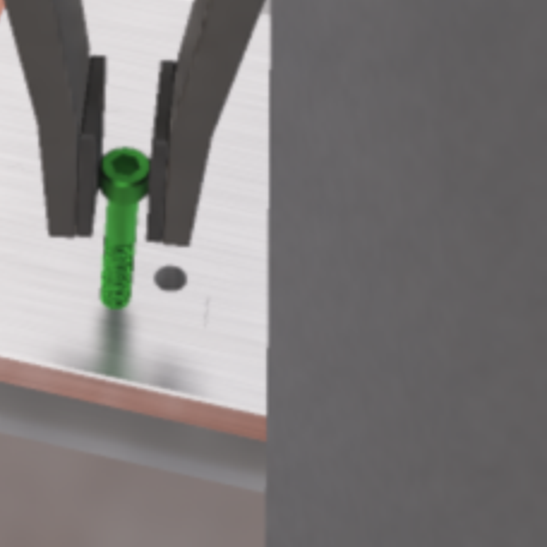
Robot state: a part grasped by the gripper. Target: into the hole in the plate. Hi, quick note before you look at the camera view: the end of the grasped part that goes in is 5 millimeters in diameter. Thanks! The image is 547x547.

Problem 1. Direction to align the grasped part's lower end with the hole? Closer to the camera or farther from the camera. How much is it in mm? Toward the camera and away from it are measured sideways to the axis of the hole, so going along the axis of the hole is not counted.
farther, 6.4 mm
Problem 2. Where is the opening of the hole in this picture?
(170, 278)
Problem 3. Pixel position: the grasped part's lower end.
(115, 298)
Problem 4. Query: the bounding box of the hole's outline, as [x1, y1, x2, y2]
[153, 265, 187, 291]
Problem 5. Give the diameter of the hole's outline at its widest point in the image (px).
34 px
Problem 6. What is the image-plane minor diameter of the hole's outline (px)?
27 px
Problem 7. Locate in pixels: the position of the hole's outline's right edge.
(187, 279)
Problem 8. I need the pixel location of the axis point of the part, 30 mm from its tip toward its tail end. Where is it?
(125, 168)
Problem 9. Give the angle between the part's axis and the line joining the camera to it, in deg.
38.5°
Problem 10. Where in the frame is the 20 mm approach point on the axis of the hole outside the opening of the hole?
(176, 194)
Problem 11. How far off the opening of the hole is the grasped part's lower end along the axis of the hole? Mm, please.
2.5 mm
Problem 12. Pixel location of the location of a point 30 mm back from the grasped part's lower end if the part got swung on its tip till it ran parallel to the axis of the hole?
(120, 168)
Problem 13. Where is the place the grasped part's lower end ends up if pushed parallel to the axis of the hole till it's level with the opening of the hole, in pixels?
(114, 308)
